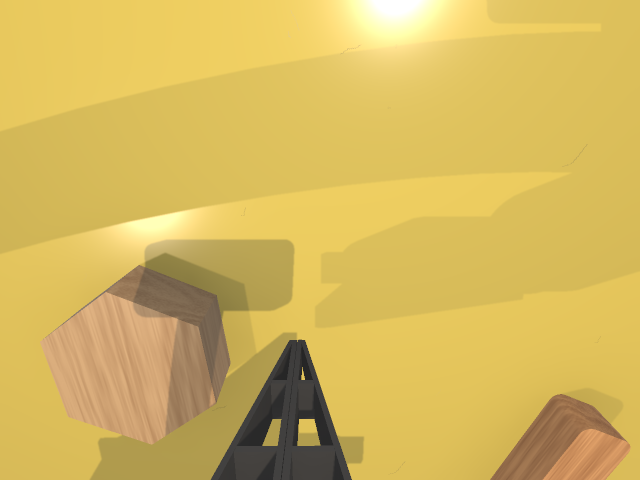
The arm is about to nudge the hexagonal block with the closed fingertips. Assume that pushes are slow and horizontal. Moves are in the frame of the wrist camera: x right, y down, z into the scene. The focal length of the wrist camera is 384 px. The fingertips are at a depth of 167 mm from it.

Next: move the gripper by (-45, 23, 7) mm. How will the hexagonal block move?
It slides, and turns clockwise by about 15° (seen from above).

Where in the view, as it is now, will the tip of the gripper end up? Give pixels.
(199, 397)
